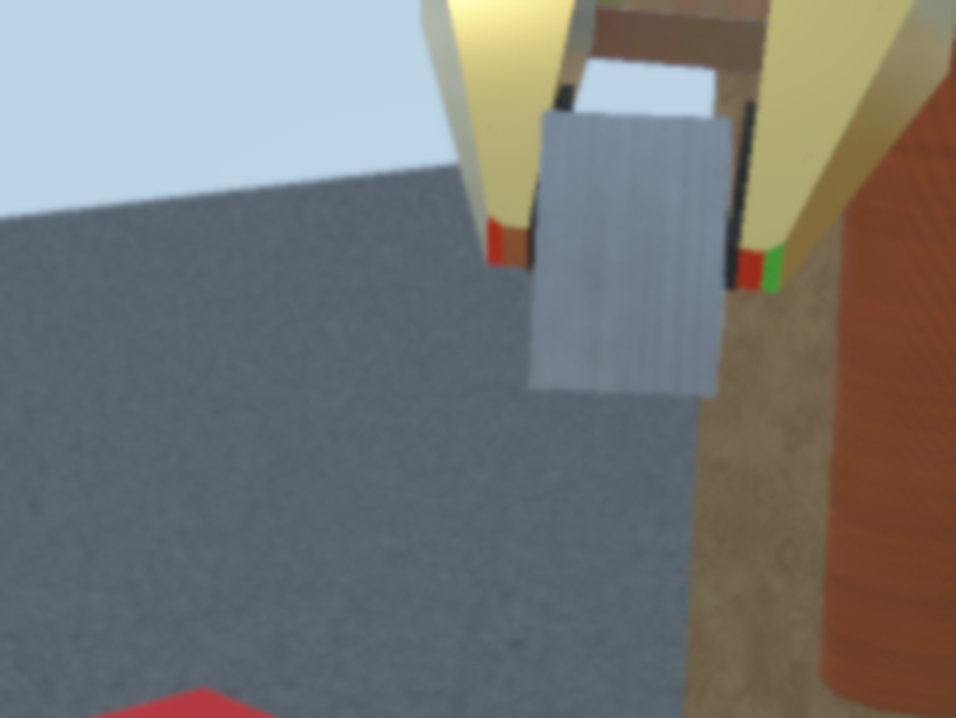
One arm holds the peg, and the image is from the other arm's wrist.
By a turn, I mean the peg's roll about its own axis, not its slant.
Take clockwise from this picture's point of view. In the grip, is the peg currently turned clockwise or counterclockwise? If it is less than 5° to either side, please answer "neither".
neither
